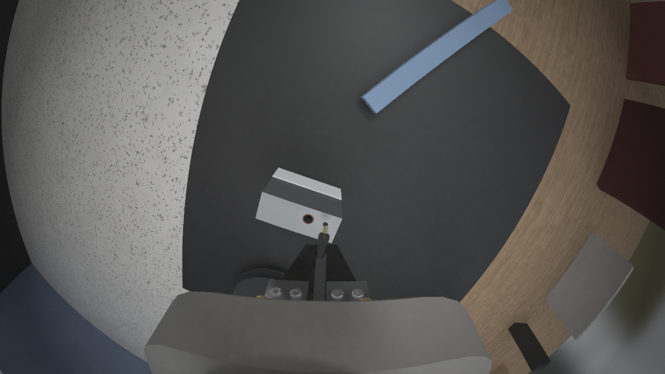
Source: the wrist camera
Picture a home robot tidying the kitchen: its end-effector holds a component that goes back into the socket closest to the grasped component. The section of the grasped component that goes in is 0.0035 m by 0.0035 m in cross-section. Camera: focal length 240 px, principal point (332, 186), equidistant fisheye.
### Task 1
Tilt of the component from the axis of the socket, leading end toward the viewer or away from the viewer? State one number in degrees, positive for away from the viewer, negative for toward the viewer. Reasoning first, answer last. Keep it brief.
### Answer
If it were straight, the component would be seen about 31° from end-on
It's seen about 18° from end-on
Its rear end leans 31 - 18 = 13° toward the viewer, so its leading end points away from the viewer
=> 13
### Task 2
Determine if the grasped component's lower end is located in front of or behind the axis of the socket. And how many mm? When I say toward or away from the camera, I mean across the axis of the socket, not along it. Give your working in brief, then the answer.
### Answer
Leading end at (325, 227), socket at (325, 224)
Gap along the axis ≈ 8.0 mm
Pushed straight in, it lands at (326, 222)
Its miss has a component of 2.1 px toward the viewer
Scale that way ≈ 1.12 px/mm
Offset = 2.1 / 1.12 = 1.9 mm
=> 1.9 mm in front
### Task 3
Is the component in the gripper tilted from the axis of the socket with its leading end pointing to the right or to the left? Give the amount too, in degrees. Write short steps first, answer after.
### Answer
Leading end at (325, 227)
50 mm back along its center line: (320, 254)
If it were straight, that would be at (323, 272)
The difference has a component of 4.2 px to the left
At about 1.82 px/mm, that's 4.2 / 1.82 = 2.3 mm
Its rear end leans asin(2.3 / 50) = 3° that way, so its leading end points to the right
=> 3° right
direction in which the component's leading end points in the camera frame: [0.03, -0.13, 0.99]
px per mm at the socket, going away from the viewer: 1.1
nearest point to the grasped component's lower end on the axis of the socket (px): (325, 230)
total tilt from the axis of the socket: 14°
